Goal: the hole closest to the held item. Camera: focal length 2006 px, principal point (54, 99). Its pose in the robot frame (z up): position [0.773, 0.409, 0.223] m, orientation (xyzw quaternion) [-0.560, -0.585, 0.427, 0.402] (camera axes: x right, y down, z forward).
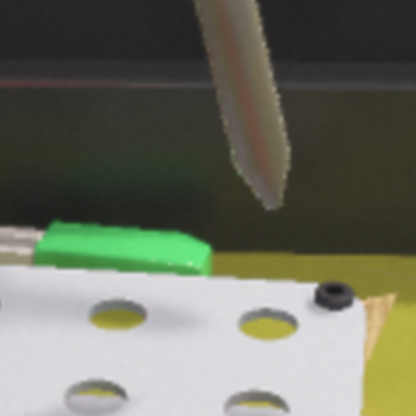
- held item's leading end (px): (273, 207)
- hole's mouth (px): (267, 324)
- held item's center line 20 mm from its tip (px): (246, 92)
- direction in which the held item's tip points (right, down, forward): [0.24, 0.94, 0.22]
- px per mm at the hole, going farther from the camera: 3.1
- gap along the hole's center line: 22.5 mm
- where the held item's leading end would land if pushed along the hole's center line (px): (271, 324)
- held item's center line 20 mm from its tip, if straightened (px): (275, 96)

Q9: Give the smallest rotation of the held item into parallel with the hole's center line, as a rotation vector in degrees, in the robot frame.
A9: [-13, 11, 2]

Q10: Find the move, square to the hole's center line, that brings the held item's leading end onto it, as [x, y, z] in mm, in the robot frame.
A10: [-0.2, -0.6, 0.0]

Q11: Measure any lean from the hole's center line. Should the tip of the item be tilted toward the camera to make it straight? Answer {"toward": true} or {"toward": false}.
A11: {"toward": false}

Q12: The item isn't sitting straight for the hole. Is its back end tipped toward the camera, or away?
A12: Away
